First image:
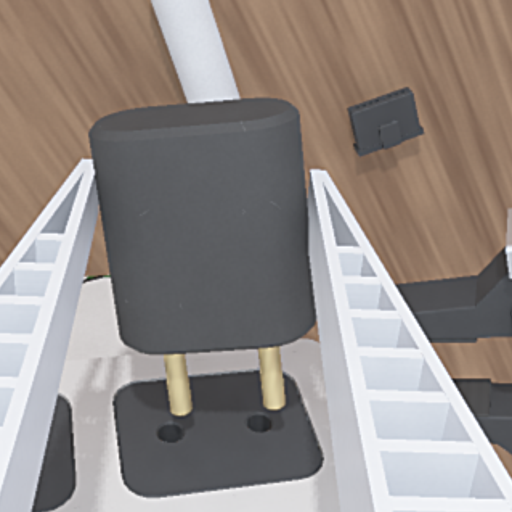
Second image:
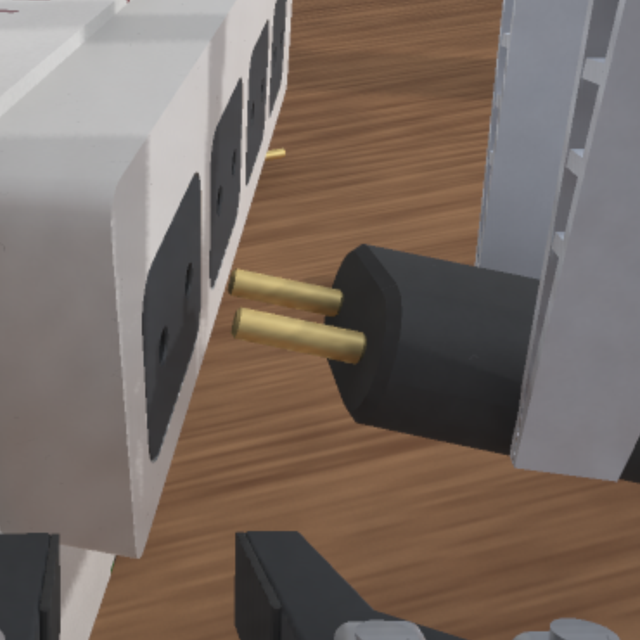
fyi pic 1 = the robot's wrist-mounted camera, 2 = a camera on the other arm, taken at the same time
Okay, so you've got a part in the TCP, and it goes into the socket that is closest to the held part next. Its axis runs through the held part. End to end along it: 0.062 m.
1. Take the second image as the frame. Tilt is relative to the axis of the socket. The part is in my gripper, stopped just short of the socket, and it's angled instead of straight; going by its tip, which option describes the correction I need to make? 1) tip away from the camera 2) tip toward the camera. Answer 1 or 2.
1

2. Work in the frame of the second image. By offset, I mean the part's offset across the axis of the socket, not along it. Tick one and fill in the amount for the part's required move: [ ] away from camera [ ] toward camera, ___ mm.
Away from camera, 3.4 mm

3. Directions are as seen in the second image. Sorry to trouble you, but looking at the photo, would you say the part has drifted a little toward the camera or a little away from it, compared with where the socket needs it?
toward

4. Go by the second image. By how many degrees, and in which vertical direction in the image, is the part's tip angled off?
7° up

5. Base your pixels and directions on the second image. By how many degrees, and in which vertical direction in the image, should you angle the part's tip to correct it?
7° down

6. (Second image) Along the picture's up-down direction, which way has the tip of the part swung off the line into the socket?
Upward

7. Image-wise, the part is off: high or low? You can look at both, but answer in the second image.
High

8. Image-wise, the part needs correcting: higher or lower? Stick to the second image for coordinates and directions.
Lower

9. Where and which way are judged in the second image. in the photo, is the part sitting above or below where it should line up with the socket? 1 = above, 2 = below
1
